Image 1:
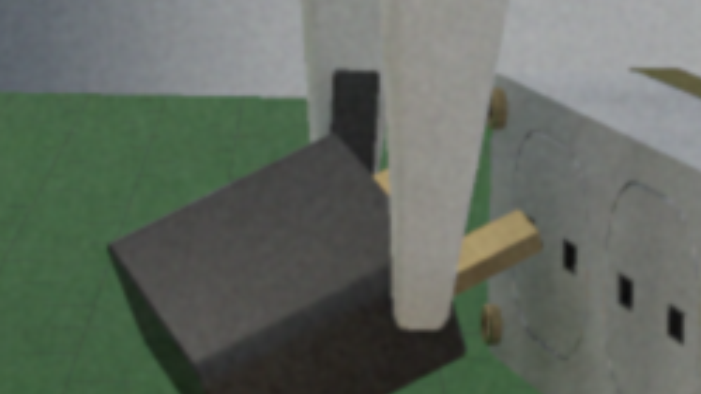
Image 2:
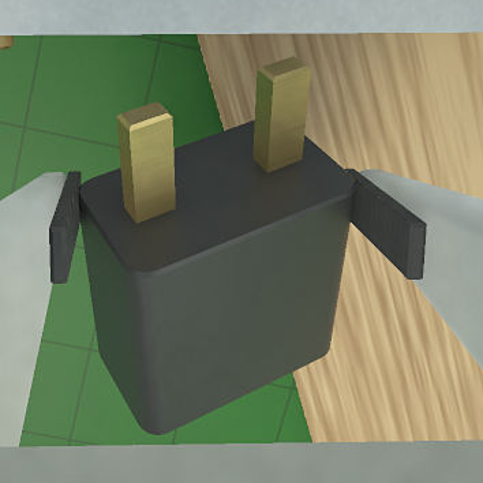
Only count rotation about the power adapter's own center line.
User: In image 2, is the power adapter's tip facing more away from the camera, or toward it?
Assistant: Toward

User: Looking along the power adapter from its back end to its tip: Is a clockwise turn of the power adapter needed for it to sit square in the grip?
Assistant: No

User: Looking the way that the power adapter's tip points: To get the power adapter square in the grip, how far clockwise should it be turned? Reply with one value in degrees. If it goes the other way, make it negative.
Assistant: -26

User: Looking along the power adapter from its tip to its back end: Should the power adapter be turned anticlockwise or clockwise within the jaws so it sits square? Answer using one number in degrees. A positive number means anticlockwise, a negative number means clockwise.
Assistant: -26
